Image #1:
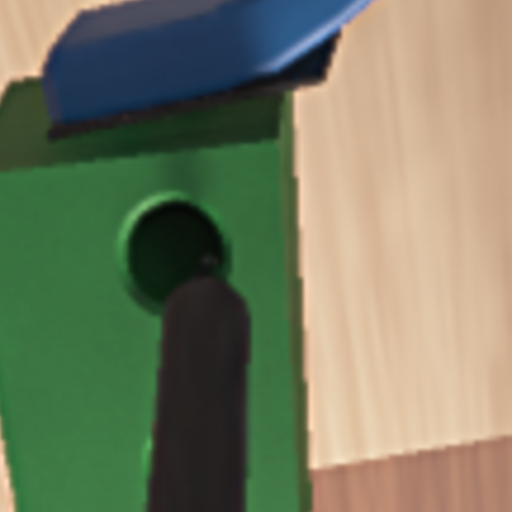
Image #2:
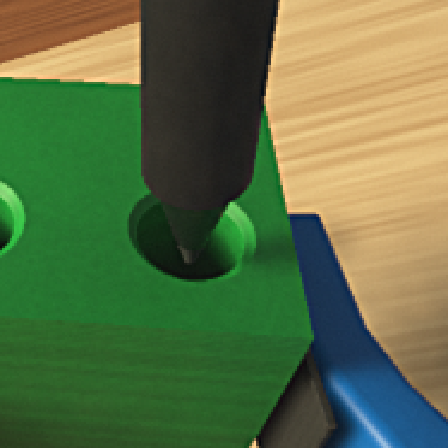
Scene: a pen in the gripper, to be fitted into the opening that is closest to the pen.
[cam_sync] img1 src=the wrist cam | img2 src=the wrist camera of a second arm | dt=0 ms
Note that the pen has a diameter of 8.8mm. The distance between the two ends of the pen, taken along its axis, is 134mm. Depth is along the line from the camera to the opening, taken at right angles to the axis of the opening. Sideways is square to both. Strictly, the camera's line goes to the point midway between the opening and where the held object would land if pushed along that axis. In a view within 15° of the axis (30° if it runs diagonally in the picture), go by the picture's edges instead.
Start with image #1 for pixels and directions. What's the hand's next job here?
Tilt the pen's back end 4° left and 8° closer to the camera, pivoting on its leading end. Move the pen 3.6 mm left and 0.8 mm farther from the camera. Then slide it straight in.
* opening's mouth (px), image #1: (174, 257)
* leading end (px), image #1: (209, 259)
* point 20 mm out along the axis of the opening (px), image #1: (155, 332)
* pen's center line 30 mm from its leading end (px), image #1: (200, 425)
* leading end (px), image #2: (190, 260)
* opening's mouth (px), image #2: (191, 231)
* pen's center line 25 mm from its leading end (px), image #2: (205, 41)
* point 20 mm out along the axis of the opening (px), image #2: (242, 62)
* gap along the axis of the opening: 0.2 mm
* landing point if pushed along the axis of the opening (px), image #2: (189, 261)
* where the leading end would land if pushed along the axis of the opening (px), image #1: (210, 258)
